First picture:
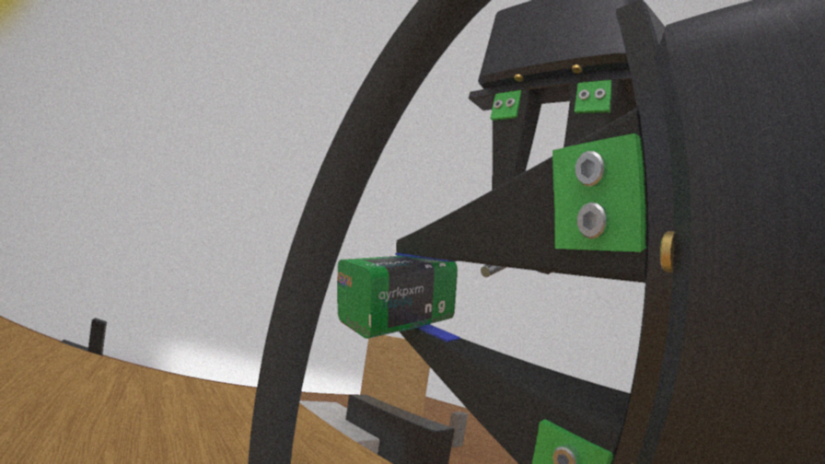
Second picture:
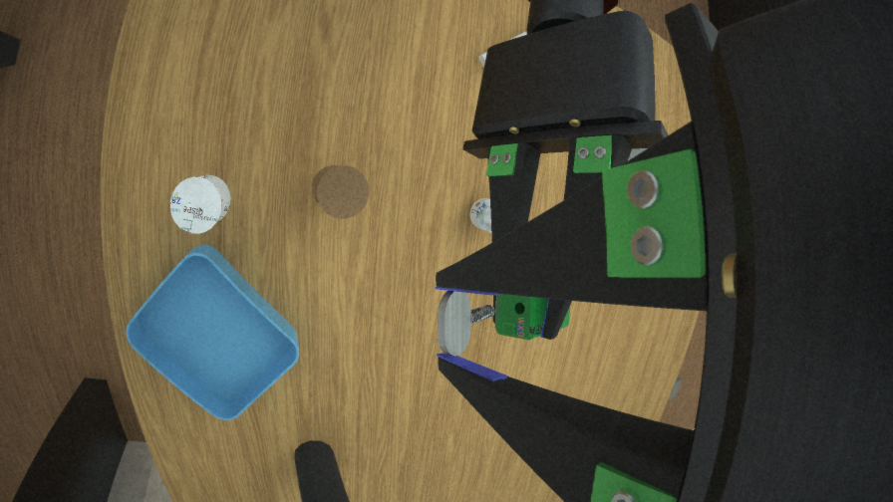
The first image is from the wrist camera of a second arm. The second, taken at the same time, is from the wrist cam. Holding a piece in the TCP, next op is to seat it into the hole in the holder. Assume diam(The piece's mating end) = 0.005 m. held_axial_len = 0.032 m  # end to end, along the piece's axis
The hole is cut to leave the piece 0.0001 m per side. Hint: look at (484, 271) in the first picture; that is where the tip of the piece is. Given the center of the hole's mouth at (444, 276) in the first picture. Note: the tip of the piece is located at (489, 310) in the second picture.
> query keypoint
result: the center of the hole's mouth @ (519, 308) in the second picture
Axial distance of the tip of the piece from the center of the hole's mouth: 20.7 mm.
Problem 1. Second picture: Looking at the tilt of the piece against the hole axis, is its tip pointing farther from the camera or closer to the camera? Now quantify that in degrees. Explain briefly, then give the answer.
If it were straight, the piece would be seen about 40° from end-on
It's seen about 30° from end-on
Its back end leans 40 - 30 = 10° closer to the camera, so its tip points farther from the camera
Answer: 10 deg farther
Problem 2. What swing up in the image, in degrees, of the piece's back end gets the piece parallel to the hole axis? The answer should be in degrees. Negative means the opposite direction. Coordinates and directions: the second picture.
4
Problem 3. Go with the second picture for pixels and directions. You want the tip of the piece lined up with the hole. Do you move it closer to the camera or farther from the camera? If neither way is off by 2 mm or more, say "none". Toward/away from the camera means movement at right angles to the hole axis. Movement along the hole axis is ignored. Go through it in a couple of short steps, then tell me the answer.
The second picture: tip at (489, 310), hole at (519, 308)
The first picture: tip at (484, 271), hole at (444, 276)
Let g be the gap along the axis, d the offset away from the second picture's camera, and s the offset downward in the second picture
s ≈ -1.4 mm
In the second picture it looks 11.6 mm out along the axis: 0.57 g + 0.82 d + 0.01 s = 11.6
In the first picture it looks 16.0 mm out along the axis: 0.72 g - 0.36 d - 0.59 s = 16.0
Solving: g = 20.9 mm, d = -0.4 mm
Answer: none
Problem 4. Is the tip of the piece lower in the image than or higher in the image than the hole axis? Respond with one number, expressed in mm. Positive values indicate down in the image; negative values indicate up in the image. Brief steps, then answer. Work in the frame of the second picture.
Tip at (489, 310), hole at (519, 308)
Gap along the axis ≈ 20.7 mm
Pushed straight in, it lands at (519, 304)
Its miss has a component of 3.3 px up in the image
Scale that way ≈ 2.31 px/mm
Offset = 3.3 / 2.31 = 1.4 mm
Answer: -1.4
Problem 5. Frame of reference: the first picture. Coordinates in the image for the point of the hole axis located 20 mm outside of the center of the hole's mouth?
(480, 271)
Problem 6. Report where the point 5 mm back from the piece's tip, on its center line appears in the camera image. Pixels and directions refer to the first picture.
(492, 268)
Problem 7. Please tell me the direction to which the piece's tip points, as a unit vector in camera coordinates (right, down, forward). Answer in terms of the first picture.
[-0.76, 0.21, -0.62]
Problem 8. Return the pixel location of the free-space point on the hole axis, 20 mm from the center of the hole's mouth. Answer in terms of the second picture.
(490, 314)
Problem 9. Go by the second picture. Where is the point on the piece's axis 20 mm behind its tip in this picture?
(461, 320)
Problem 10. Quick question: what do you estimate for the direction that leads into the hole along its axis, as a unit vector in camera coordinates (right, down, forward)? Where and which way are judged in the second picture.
[0.72, 0.01, 0.70]
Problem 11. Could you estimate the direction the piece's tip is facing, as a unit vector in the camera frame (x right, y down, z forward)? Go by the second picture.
[0.57, -0.02, 0.82]
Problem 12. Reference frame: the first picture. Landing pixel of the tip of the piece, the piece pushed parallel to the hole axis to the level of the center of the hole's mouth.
(447, 277)
